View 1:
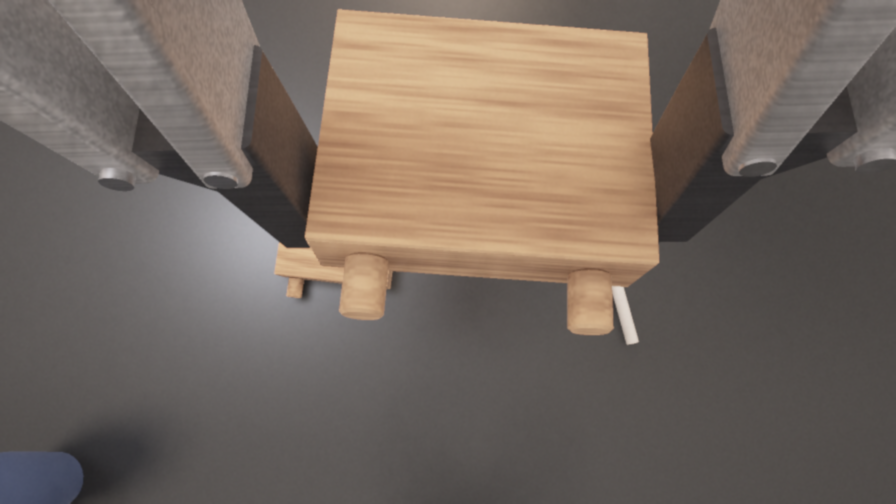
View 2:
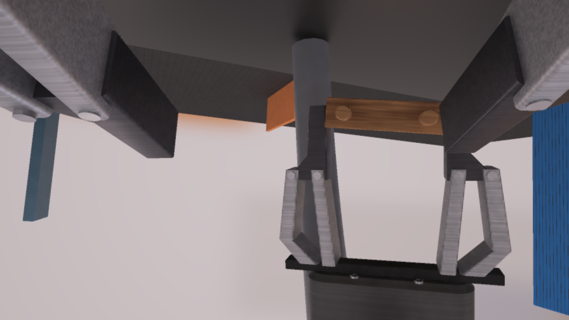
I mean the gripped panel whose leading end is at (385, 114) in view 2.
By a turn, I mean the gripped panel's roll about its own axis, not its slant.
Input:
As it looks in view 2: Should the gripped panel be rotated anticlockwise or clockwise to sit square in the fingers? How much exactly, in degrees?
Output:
Anticlockwise, 6°
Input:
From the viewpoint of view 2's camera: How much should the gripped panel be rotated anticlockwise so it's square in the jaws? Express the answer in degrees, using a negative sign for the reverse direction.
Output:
6
